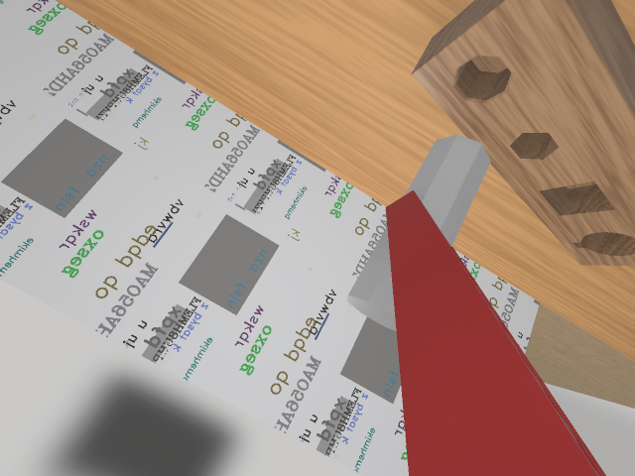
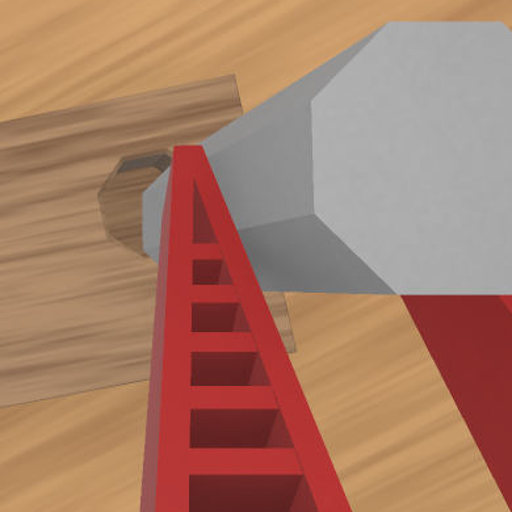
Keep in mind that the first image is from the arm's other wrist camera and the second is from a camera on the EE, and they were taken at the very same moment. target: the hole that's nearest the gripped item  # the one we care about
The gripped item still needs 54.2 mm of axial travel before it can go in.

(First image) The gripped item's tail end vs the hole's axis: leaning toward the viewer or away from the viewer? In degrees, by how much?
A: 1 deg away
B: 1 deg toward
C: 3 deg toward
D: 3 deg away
C
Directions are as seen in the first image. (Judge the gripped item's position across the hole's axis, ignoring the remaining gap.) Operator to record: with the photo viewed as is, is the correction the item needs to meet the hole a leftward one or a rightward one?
Leftward
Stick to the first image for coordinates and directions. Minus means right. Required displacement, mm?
4.8 mm
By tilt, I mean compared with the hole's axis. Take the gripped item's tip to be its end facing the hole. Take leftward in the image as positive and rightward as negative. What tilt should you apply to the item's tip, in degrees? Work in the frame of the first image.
2°
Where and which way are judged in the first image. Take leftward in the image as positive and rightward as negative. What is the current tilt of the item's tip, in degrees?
-2°
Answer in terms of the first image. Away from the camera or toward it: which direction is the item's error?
Toward the camera.
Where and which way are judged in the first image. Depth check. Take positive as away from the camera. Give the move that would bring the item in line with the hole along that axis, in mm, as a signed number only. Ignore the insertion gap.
+6.4
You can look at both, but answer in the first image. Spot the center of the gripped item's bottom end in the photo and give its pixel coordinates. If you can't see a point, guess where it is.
[458, 158]
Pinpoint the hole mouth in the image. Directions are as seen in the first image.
[481, 80]
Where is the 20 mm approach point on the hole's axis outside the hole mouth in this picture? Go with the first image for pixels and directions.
[468, 109]
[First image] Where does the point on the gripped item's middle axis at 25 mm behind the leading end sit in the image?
[434, 203]
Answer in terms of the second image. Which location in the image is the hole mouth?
[155, 205]
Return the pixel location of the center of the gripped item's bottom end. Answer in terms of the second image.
[209, 221]
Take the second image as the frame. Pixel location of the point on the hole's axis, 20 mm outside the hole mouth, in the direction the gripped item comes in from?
[168, 196]
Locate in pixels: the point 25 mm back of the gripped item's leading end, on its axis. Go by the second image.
[257, 208]
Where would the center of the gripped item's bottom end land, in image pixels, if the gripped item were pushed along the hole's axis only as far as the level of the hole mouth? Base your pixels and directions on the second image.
[163, 238]
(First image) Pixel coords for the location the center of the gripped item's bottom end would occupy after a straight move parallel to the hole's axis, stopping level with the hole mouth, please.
[497, 70]
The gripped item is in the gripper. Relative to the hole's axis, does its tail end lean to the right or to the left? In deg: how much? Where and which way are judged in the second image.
4 deg right
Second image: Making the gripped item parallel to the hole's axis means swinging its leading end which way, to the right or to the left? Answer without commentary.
Right
